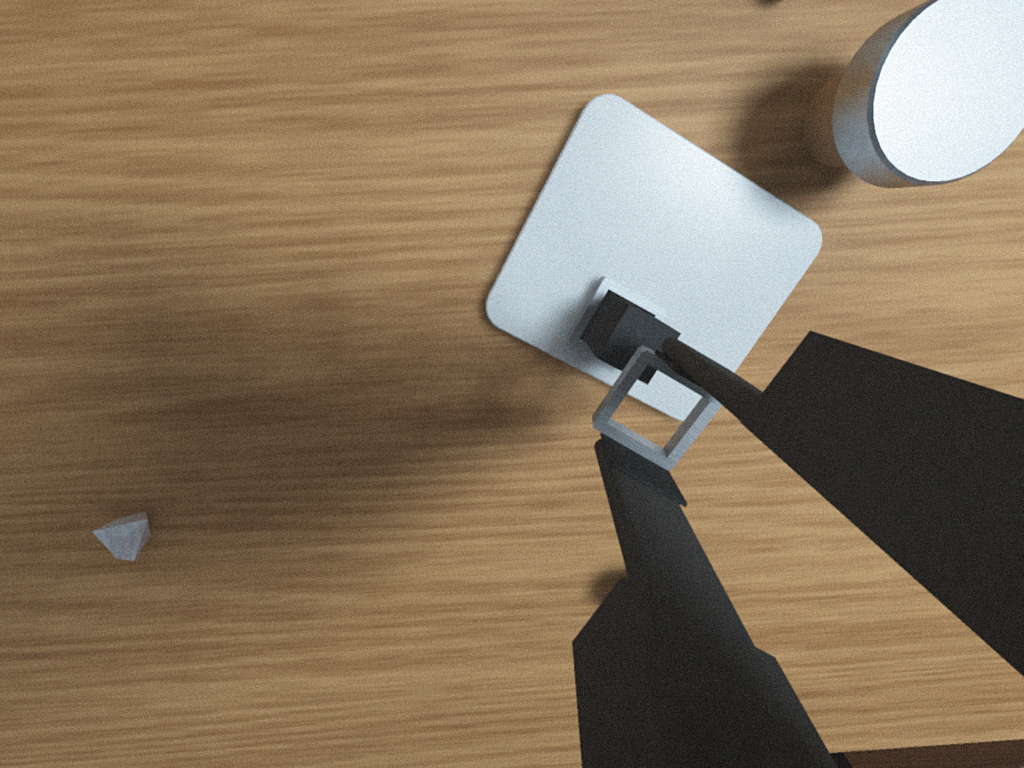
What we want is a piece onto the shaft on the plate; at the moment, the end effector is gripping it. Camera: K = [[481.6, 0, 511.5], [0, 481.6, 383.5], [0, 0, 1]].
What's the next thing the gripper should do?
Swing the piece's back end 8 degrees right, pivoting on its leading end. Shift the piece 1.7 mm left and 13.6 mm toward the top of the picture. Then slide it straight on.

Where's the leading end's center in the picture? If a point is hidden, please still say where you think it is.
(653, 404)

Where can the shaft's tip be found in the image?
(639, 346)

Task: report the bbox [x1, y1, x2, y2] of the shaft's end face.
[597, 304, 681, 385]

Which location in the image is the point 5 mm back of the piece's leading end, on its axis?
(656, 410)

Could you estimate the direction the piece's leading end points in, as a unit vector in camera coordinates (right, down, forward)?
[0.11, -0.30, 0.95]

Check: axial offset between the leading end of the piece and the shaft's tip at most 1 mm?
no

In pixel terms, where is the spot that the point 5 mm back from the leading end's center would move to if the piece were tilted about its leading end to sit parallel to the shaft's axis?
(659, 411)
